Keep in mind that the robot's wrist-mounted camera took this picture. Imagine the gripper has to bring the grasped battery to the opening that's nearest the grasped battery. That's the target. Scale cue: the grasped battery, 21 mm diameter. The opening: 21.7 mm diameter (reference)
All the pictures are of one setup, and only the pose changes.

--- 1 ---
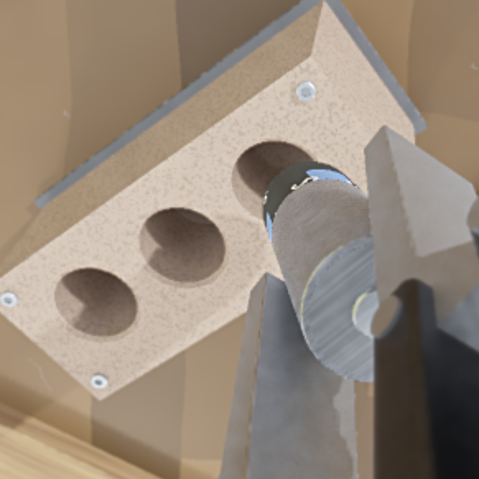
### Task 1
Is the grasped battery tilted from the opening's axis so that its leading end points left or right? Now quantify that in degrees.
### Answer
Left, 8.1 degrees
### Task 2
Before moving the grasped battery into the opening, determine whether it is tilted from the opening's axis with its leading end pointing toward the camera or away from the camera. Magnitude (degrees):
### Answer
Away, 17.7 degrees
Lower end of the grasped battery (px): (310, 209)
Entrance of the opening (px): (276, 184)

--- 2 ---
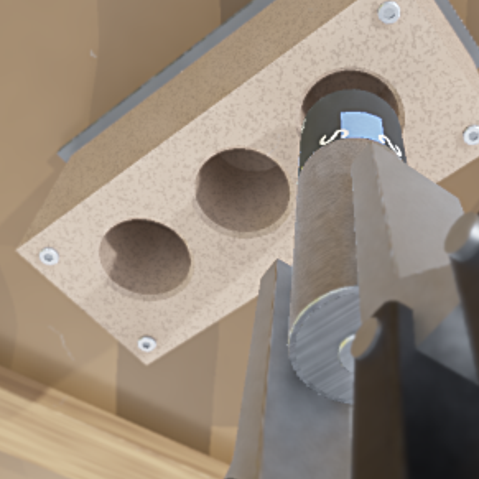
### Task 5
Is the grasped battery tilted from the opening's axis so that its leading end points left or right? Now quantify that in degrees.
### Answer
0.0 degrees
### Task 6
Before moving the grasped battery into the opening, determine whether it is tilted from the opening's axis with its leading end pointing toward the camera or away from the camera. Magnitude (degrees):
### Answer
0.0 degrees
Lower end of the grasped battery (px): (351, 136)
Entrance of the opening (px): (350, 120)

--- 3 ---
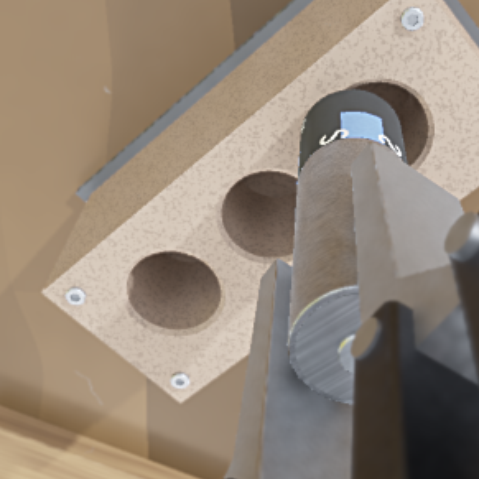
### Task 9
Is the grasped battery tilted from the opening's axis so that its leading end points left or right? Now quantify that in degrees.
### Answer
Right, 1.8 degrees
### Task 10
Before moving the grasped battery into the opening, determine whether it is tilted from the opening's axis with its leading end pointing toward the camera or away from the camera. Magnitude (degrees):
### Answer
Toward, 2.2 degrees
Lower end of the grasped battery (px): (351, 136)
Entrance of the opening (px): (377, 133)

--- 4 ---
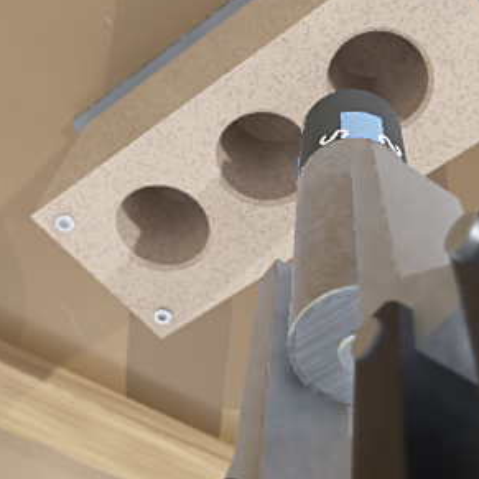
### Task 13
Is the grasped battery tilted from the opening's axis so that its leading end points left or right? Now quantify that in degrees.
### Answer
Left, 0.3 degrees
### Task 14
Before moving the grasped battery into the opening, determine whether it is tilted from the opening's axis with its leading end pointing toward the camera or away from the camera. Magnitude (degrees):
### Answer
0.0 degrees
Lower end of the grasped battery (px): (351, 136)
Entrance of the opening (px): (377, 83)

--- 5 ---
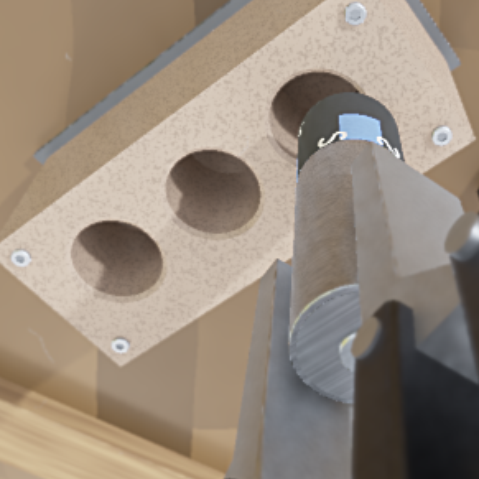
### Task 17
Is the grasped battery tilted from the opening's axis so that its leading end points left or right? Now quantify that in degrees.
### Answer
Left, 0.3 degrees
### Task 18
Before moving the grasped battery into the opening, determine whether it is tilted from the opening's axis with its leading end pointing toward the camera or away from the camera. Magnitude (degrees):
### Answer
Away, 0.4 degrees
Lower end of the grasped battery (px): (348, 139)
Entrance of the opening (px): (318, 121)
